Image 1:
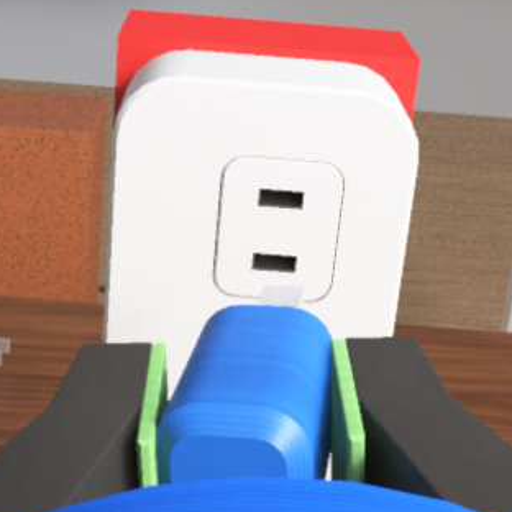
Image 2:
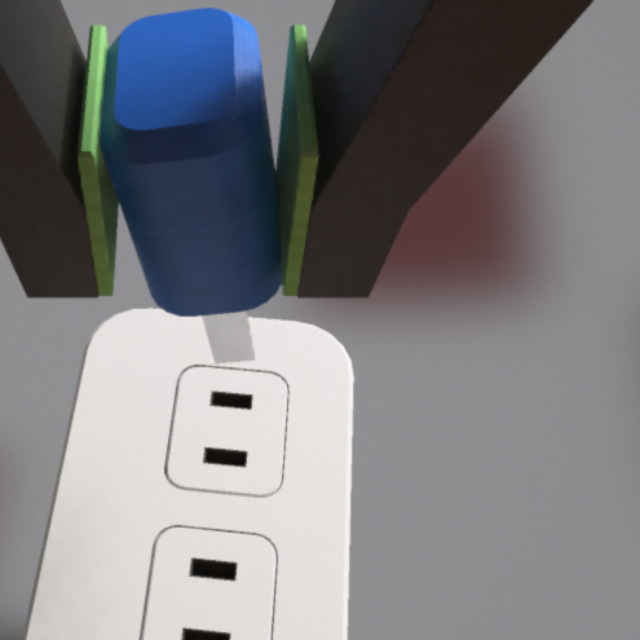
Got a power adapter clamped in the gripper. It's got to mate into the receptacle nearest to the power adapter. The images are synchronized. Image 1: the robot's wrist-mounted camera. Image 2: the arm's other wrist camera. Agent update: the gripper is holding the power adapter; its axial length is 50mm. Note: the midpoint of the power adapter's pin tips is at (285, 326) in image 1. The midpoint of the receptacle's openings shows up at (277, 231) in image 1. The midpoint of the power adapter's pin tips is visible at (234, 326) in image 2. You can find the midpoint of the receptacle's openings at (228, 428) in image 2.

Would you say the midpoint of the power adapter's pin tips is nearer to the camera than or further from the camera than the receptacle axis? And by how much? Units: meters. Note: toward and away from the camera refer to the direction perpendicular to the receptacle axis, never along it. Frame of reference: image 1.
Further, 0.002 m

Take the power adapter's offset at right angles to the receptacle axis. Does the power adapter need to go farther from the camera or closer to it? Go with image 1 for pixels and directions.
Closer to the camera, by 2 mm.

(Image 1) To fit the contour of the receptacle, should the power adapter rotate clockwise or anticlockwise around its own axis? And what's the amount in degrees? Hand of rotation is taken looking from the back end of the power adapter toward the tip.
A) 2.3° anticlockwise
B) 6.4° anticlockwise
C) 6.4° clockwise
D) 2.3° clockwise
C

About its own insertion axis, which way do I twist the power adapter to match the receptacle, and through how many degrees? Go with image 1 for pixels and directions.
Clockwise, through 6.4 degrees.

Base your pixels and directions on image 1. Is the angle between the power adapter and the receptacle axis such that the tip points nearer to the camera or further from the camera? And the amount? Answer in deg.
Further, 1.6°

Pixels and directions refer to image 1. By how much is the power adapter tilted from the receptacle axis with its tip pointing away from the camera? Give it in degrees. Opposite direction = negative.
+1.6

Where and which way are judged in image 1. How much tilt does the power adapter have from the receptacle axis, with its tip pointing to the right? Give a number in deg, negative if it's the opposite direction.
+9.5

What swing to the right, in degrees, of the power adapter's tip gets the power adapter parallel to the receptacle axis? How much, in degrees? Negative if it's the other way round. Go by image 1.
-9.5

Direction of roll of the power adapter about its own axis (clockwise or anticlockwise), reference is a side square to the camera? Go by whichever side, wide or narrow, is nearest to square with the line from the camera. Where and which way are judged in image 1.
Anticlockwise
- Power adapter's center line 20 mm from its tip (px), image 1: (267, 387)
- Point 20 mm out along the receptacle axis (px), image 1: (281, 273)
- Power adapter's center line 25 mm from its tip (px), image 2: (210, 219)
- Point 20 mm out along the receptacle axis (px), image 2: (231, 373)
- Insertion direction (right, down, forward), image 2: [0.00, 0.53, 0.85]
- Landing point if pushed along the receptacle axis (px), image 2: (227, 436)
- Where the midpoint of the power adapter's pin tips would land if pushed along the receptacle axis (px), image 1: (277, 240)
